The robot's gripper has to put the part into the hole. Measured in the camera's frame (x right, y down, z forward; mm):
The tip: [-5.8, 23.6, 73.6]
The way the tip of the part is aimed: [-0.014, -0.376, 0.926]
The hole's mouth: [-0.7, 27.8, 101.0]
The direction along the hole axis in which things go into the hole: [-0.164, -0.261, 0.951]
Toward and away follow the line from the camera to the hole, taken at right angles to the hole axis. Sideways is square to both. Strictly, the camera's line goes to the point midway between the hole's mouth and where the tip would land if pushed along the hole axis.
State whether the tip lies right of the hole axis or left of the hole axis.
left

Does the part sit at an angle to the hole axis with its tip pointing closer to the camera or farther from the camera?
closer

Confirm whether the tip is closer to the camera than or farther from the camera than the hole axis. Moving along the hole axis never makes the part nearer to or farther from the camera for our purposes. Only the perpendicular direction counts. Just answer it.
closer

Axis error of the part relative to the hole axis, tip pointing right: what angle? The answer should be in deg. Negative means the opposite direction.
10
